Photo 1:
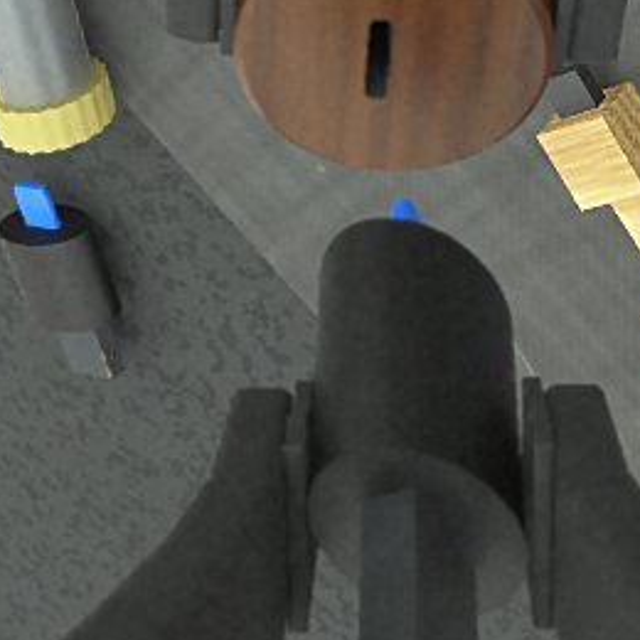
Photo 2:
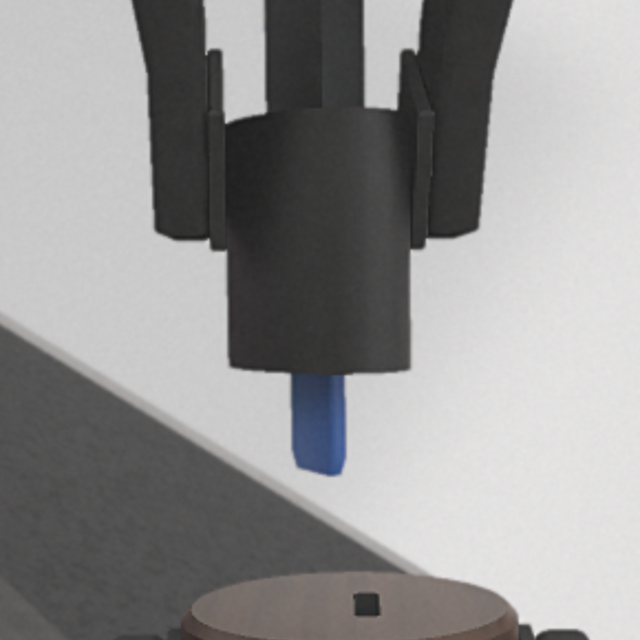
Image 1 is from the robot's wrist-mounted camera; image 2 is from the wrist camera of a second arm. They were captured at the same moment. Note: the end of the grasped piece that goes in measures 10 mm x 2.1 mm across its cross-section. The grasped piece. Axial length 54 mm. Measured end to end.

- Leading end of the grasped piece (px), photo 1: [416, 226]
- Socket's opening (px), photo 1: [378, 60]
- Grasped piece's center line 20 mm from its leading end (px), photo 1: [418, 388]
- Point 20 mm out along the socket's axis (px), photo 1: [376, 204]
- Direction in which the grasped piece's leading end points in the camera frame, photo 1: [-0.02, -0.66, 0.75]
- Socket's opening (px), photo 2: [366, 604]
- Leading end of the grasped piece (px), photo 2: [318, 471]
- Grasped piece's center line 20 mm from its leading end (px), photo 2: [315, 275]
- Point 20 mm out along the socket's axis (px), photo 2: [364, 393]
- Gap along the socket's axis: 11 mm
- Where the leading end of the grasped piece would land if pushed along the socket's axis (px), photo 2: [320, 579]
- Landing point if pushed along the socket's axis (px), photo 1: [416, 148]

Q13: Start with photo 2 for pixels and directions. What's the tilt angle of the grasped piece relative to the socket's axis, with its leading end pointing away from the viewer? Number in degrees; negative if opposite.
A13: 0

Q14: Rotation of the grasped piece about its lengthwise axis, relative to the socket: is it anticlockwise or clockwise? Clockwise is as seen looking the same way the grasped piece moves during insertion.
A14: Anticlockwise

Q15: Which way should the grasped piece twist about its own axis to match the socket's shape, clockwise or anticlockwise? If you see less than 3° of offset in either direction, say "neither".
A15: Clockwise

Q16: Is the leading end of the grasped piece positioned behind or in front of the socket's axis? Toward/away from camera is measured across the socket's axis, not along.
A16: Behind

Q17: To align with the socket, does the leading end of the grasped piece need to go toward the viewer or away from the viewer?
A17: Toward

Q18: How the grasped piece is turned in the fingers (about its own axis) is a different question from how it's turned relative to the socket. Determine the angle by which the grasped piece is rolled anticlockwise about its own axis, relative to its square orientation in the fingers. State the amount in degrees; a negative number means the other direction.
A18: 22

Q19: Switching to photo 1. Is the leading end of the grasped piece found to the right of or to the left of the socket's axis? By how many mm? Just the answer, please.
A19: 4 mm right
